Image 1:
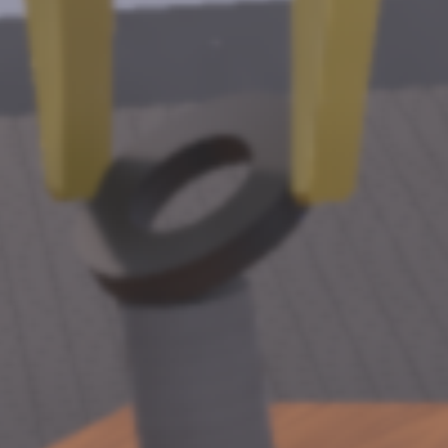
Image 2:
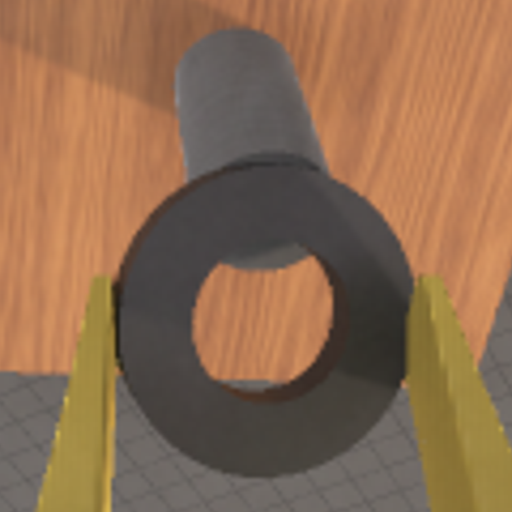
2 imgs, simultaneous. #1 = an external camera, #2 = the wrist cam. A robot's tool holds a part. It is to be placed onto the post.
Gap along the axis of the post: 9.8 mm
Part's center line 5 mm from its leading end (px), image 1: [194, 188]
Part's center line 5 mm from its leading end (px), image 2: [270, 319]
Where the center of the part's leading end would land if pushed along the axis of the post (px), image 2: [248, 262]
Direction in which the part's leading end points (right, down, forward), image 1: [0.41, 0.76, 0.50]
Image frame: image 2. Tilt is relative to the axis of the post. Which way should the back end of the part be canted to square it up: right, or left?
It should be canted left.
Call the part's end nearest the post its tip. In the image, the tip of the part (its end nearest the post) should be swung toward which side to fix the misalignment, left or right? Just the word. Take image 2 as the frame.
right
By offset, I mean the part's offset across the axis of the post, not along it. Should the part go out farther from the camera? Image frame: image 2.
No
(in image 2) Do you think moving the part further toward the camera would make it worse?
No
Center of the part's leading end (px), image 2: [258, 311]
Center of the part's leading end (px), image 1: [210, 212]
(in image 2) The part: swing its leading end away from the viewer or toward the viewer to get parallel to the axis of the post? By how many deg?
Toward, 27.1°
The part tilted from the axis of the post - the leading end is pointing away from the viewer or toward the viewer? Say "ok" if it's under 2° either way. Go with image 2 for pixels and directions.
Away
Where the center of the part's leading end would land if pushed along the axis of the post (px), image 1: [219, 277]
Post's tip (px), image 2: [265, 213]
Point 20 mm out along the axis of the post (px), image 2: [289, 316]
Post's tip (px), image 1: [183, 292]
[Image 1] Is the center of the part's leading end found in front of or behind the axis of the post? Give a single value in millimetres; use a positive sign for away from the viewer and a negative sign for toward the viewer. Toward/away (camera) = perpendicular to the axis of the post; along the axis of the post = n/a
6.5
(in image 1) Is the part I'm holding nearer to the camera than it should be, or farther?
It's farther than it should be.
